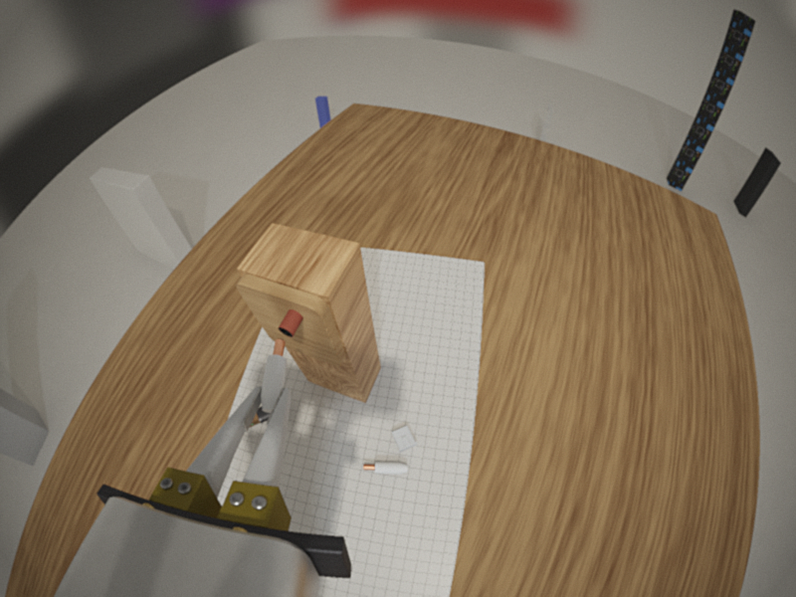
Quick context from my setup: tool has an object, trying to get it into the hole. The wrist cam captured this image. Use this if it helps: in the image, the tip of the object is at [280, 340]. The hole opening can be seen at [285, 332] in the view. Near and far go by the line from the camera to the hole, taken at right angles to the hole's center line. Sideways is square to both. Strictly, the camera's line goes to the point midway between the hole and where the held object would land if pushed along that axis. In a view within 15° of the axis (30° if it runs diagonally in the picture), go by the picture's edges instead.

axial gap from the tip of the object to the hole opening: 6.2 mm
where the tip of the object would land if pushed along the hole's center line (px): [286, 330]
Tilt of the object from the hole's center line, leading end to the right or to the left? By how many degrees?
left, 18°
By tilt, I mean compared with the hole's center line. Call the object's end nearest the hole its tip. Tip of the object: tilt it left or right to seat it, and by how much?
Right by 18°
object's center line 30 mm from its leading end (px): [271, 393]
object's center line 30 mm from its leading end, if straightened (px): [253, 389]
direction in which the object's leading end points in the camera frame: [-0.01, -0.82, 0.57]
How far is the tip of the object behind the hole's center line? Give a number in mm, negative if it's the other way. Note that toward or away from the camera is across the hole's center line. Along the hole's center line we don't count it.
-2.7
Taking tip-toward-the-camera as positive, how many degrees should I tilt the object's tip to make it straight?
11 degrees
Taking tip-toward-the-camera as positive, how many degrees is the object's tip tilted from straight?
-11 degrees
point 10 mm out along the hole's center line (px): [276, 347]
